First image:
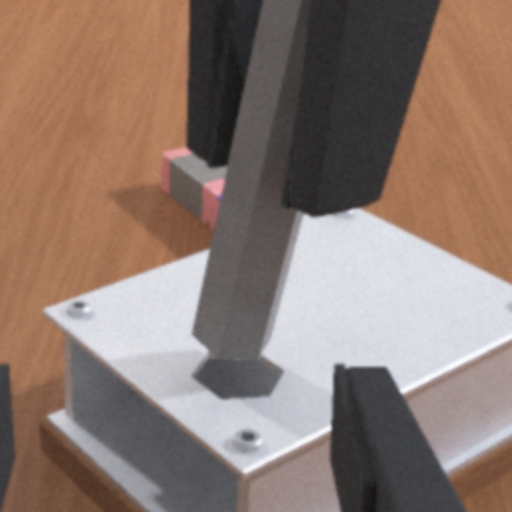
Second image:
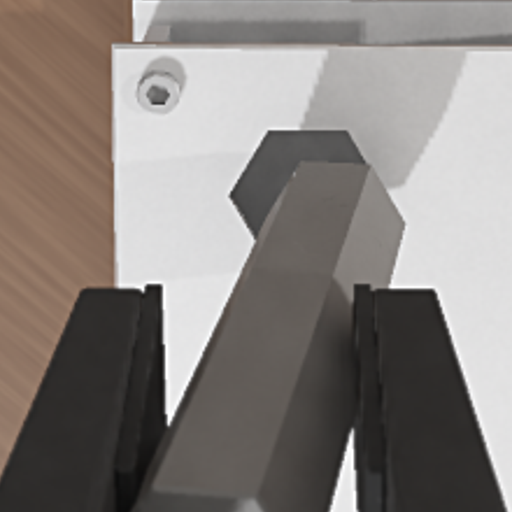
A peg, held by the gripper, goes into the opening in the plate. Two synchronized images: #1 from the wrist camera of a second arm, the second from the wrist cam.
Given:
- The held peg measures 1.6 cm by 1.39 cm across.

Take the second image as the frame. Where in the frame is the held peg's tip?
(336, 218)

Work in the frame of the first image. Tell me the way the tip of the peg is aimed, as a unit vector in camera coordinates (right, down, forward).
[-0.15, 0.84, 0.53]

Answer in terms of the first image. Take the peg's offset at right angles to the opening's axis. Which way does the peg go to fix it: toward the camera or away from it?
Toward the camera, 2.9 mm.

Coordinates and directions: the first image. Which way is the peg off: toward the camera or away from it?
Away from the camera, 2.9 mm.

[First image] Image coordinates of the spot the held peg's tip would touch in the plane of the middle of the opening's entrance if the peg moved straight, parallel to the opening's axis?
(229, 364)

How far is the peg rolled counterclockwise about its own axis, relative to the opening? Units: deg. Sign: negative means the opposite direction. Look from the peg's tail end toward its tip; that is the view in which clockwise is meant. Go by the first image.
1

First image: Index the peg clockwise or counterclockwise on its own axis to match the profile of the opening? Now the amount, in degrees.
Clockwise, 1 deg

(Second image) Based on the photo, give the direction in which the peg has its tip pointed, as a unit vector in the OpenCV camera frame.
[0.19, -0.28, 0.94]

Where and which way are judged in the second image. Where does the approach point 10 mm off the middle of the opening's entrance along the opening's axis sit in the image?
(307, 223)

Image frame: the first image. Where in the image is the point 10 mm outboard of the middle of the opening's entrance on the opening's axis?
(240, 330)

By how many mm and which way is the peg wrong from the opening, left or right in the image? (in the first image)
1.7 mm left

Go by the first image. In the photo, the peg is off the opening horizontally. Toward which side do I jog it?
The right side

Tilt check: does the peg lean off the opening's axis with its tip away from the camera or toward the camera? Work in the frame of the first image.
Away

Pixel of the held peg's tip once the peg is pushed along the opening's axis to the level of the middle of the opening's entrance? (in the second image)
(335, 202)

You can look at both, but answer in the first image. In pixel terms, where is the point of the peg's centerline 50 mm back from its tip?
(285, 110)

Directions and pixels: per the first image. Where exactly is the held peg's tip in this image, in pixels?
(231, 337)

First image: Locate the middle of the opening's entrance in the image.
(237, 373)

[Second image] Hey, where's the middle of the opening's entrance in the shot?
(307, 196)

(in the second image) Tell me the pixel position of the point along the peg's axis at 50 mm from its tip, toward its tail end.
(260, 425)

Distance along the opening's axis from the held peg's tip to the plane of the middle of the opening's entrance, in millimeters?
6.2 mm

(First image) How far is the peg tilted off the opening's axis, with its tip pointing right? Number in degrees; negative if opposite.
-9

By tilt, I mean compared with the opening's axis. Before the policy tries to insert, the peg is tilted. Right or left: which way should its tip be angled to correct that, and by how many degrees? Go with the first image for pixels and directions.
Right, 9 degrees
